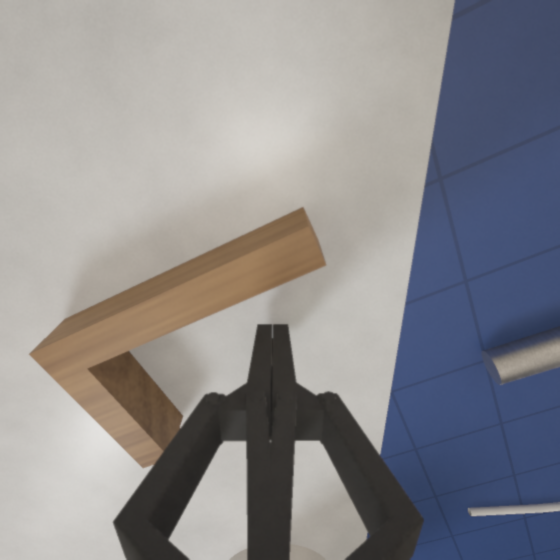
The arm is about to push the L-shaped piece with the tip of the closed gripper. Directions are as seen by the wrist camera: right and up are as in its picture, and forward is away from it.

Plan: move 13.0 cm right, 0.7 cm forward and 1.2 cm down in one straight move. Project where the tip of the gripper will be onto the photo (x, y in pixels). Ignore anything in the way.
[529, 358]

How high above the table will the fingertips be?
0.7 cm

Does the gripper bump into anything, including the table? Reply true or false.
true

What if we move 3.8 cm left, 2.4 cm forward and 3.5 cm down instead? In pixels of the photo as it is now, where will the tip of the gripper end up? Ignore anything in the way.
[204, 393]

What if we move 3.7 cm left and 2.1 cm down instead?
[196, 379]

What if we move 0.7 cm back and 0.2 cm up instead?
[272, 336]

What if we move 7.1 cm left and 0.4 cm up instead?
[126, 329]

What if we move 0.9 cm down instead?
[272, 354]

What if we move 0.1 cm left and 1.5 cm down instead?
[271, 368]
